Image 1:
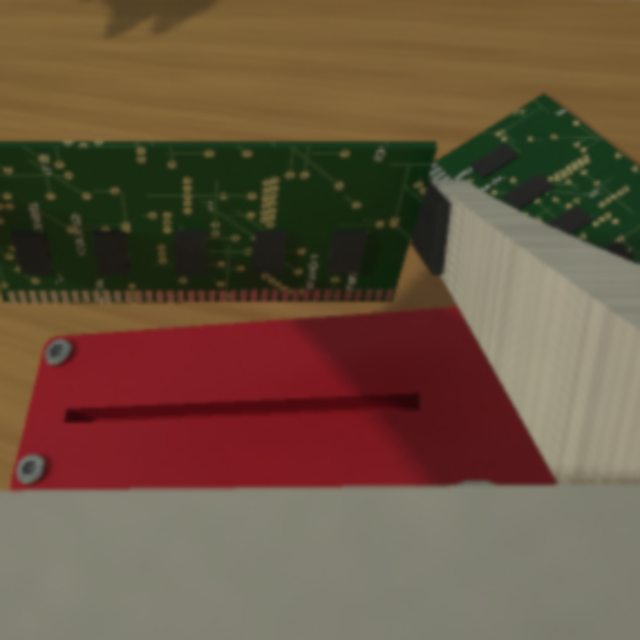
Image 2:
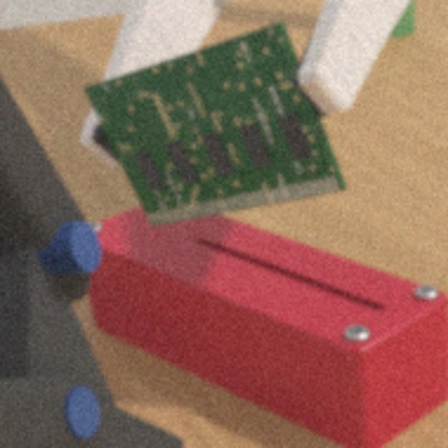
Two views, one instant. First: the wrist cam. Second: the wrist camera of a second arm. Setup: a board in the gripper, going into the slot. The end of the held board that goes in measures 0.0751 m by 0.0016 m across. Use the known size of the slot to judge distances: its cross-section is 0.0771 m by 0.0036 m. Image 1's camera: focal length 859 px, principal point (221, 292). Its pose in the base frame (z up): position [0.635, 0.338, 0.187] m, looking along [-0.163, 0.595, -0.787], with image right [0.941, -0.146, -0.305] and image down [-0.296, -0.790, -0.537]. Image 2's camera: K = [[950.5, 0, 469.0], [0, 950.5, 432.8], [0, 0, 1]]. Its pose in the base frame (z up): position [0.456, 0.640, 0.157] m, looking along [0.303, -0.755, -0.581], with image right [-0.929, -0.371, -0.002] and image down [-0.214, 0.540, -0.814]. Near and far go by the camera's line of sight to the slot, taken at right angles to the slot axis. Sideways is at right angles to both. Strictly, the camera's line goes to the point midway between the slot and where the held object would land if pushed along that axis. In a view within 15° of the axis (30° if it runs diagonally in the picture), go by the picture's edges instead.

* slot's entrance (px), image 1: (230, 409)
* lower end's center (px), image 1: (199, 299)
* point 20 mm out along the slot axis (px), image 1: (199, 363)
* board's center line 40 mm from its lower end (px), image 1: (198, 145)
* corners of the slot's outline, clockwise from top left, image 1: (66, 408), (419, 393), (420, 410), (63, 423)
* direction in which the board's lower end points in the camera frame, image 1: [-0.02, 0.61, 0.79]
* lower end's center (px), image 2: (241, 209)
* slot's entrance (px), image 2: (283, 272)
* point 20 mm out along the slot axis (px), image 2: (275, 206)
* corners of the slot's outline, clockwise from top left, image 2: (192, 241), (201, 237), (387, 306), (379, 311)
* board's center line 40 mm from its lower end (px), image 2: (175, 59)
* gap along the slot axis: 23.3 mm
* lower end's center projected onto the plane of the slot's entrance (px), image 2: (253, 287)
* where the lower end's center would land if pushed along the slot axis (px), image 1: (234, 357)
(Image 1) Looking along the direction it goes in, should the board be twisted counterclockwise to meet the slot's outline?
No.
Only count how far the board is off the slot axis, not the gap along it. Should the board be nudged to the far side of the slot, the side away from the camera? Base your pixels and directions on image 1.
No
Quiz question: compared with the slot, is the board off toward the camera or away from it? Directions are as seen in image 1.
Away from it
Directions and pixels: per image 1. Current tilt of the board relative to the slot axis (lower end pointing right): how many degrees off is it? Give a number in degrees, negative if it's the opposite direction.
-18
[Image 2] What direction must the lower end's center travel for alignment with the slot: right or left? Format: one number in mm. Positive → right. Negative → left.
9.1
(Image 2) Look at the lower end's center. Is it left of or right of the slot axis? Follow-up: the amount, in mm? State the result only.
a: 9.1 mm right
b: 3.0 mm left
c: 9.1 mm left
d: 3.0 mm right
c
